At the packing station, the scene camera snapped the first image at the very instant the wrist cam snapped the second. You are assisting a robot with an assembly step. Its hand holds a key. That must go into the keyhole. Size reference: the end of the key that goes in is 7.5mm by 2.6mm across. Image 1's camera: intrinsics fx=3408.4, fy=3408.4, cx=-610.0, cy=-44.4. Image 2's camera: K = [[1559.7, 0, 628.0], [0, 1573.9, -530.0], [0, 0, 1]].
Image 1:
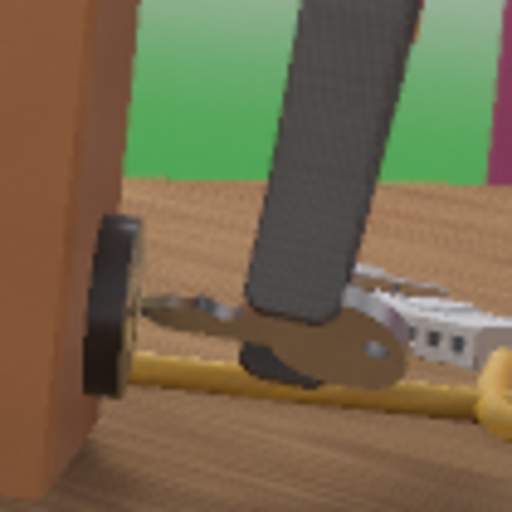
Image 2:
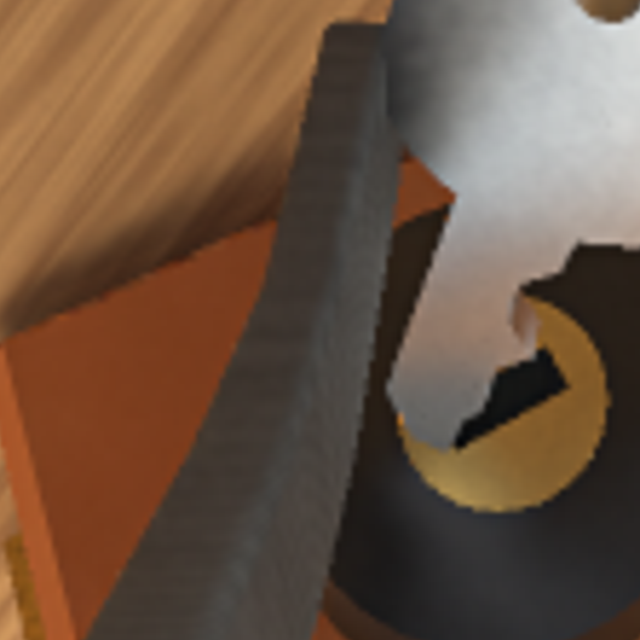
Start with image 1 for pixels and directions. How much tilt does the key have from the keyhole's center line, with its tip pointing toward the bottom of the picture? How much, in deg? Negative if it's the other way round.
-2
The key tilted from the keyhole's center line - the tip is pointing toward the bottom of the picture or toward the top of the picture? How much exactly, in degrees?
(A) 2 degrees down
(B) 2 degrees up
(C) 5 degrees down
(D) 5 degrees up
B
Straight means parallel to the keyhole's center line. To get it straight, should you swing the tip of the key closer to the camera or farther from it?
closer
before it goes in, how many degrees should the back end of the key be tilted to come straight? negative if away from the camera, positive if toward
-16°
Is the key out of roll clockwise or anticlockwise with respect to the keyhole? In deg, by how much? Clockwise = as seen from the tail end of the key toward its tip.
42 degrees clockwise
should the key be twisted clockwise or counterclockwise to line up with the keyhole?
counterclockwise
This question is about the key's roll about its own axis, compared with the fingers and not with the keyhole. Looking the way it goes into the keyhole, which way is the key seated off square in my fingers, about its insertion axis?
Clockwise
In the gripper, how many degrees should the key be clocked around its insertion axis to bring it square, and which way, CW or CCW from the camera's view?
10° CCW
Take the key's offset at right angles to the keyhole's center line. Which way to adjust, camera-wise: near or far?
Near.
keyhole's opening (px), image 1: [132, 308]
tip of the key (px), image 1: [143, 304]
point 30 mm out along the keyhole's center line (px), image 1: [332, 333]
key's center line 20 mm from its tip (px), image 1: [267, 324]
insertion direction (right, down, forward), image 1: [-0.95, -0.10, 0.30]
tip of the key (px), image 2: [436, 426]
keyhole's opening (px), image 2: [503, 397]
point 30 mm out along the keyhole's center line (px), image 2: [511, 90]
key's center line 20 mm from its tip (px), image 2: [525, 198]
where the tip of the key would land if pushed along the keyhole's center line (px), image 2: [436, 437]
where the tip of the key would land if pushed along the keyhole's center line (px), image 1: [135, 303]
